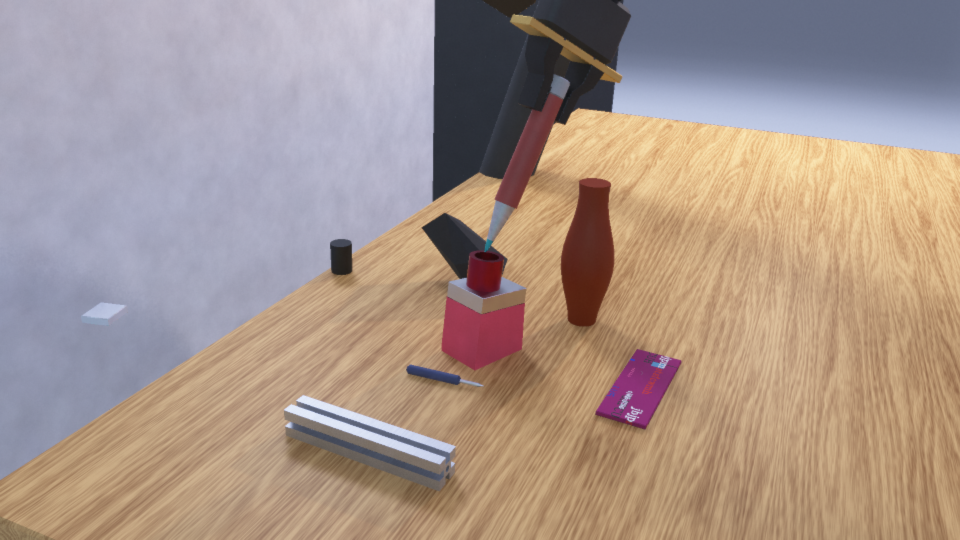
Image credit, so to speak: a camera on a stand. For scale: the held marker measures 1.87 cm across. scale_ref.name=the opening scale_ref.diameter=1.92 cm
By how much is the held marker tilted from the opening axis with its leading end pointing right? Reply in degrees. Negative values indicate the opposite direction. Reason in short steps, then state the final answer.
Leading end at [485, 251]
50 mm back along its center line: [510, 191]
If it were straight, that would be at [493, 188]
The difference has a component of 18.3 px right
At about 1.33 px/mm, that's 18.3 / 1.33 = 13.8 mm
Its back end leans asin(13.8 / 50) = 16° that way, so its leading end points left
So: -16
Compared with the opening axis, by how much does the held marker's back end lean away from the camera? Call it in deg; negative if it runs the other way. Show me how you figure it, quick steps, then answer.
If it were straight, the held marker would be seen about 72° from end-on
It's seen about 86° from end-on
Its back end leans 86 - 72 = 14° away from the camera, so its leading end points towards the camera
So: 14
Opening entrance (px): [486, 256]
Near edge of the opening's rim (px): [486, 260]
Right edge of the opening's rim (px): [499, 257]
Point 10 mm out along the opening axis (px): [488, 243]
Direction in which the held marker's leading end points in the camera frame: [-0.39, 0.92, 0.10]
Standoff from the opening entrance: 3.0 mm
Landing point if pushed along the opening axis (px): [484, 255]
